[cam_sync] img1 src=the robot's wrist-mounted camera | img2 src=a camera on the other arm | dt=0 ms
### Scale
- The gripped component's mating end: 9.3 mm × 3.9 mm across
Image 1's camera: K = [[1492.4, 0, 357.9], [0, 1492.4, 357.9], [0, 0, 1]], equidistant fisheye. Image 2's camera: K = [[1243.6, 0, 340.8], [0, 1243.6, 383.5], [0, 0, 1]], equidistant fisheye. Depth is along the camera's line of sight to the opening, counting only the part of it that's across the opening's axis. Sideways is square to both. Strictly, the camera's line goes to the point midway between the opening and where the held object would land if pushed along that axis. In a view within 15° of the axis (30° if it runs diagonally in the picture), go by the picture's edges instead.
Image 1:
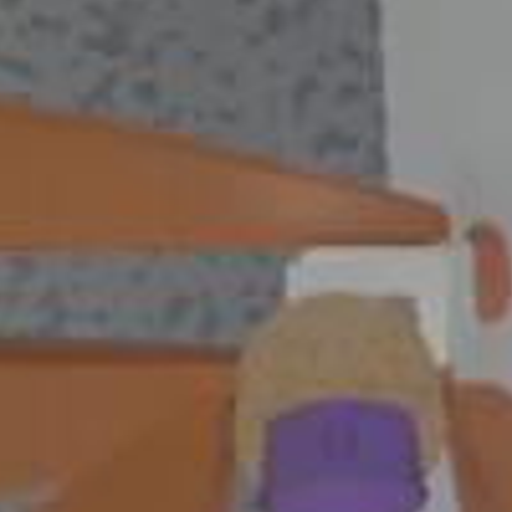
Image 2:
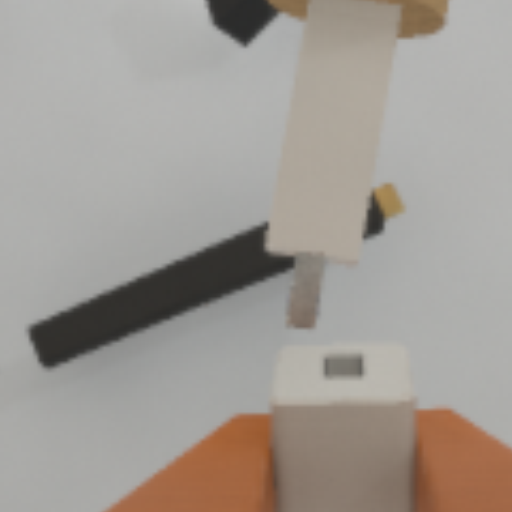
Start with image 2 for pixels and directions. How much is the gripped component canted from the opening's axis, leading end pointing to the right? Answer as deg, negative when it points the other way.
-12
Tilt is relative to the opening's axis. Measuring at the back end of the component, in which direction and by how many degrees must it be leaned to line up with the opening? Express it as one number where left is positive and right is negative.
+12°
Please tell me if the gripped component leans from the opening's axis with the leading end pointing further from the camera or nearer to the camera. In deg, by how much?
Nearer, 17°
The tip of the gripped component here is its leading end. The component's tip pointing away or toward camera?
toward
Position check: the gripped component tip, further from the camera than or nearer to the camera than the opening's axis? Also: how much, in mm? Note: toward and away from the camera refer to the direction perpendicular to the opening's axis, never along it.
Nearer, 6.2 mm
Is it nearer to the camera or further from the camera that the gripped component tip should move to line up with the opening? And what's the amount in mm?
Further, 6.2 mm
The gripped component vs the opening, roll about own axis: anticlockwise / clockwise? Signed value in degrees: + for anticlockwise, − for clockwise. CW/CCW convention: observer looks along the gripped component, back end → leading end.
0
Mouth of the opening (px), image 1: (384, 311)
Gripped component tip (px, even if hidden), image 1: (331, 280)
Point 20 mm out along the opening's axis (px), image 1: (349, 329)
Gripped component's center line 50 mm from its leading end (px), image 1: (338, 407)
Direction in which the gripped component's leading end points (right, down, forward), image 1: [-0.03, -0.35, 0.94]
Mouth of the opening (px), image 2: (343, 364)
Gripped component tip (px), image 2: (299, 327)
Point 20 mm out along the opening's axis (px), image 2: (339, 219)
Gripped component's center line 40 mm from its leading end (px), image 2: (351, 27)
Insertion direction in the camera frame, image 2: [0.03, 0.95, 0.32]
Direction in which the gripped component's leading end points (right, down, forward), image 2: [-0.17, 0.99, 0.03]
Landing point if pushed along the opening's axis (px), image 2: (301, 380)
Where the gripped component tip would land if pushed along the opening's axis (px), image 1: (344, 275)
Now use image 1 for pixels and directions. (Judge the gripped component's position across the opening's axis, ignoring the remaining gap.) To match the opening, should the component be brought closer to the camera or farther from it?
Closer
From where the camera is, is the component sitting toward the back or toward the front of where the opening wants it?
back
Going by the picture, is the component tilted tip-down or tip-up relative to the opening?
tip-up
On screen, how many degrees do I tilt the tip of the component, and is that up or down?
17°, down
